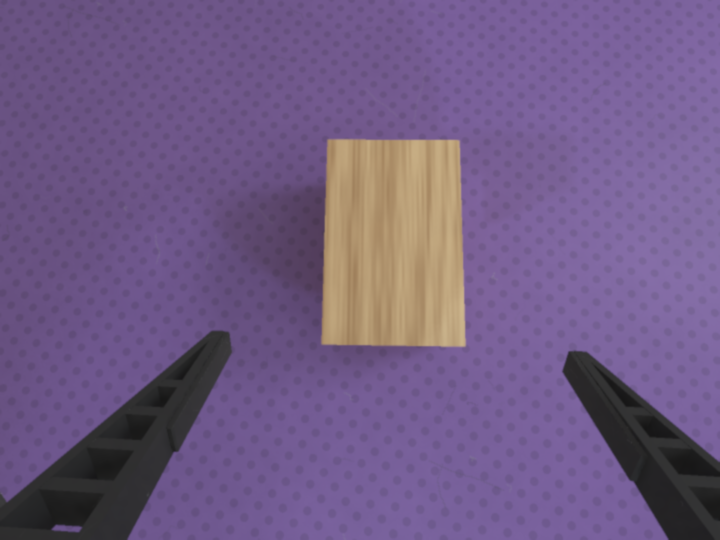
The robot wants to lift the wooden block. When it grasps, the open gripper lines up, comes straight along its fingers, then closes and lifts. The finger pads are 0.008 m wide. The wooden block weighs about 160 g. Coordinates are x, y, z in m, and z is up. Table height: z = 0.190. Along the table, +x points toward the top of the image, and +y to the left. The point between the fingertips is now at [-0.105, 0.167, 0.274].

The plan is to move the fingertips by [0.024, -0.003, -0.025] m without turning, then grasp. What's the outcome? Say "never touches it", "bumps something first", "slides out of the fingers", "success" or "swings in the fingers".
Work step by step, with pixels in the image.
Open fingertips: [262, 279] and [537, 294]
Their height above the table: 0.059 m
Way in: clear.
Between the pads: nothing. They close 0.008 m short of it.
Answer: never touches it

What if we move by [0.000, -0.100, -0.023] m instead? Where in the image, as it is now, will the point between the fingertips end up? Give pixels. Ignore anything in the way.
[655, 349]
